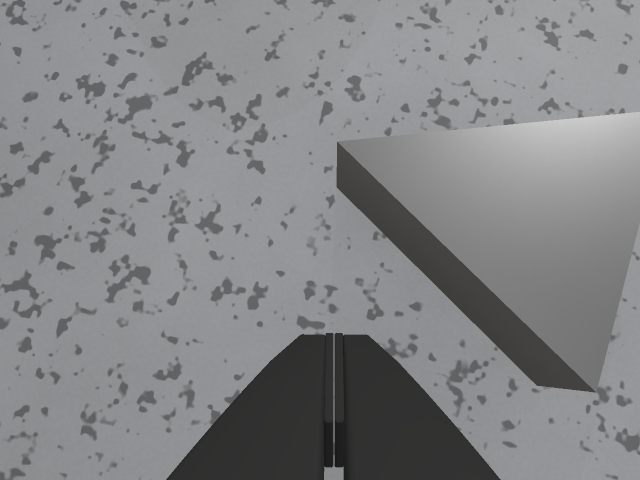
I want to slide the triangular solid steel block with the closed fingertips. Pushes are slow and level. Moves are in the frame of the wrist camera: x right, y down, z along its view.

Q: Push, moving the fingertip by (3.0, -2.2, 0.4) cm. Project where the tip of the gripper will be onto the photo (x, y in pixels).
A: (469, 250)

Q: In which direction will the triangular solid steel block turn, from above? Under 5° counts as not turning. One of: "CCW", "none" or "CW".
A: none

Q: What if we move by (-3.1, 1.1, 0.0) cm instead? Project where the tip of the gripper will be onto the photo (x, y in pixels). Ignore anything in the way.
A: (184, 407)

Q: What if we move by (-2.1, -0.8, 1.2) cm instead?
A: (240, 309)
